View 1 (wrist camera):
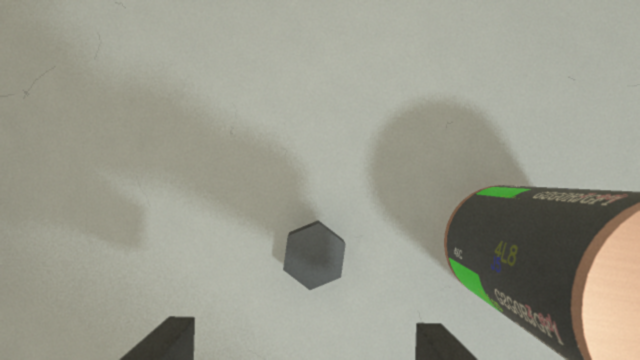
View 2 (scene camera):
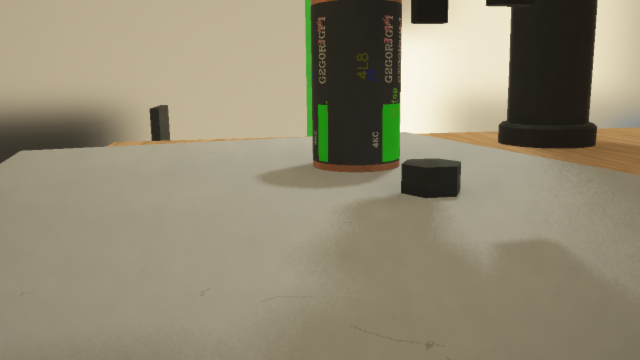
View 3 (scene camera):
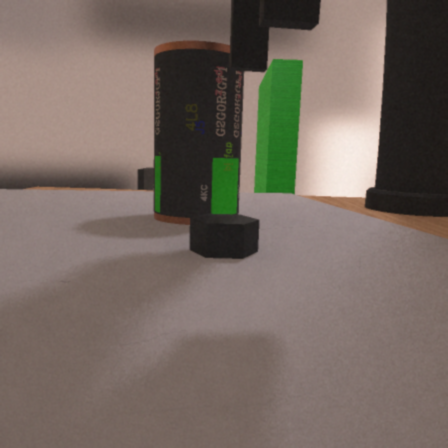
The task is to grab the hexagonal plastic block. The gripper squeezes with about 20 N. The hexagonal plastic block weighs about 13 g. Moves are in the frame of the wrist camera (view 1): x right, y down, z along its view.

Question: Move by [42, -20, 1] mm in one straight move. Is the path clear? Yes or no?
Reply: No
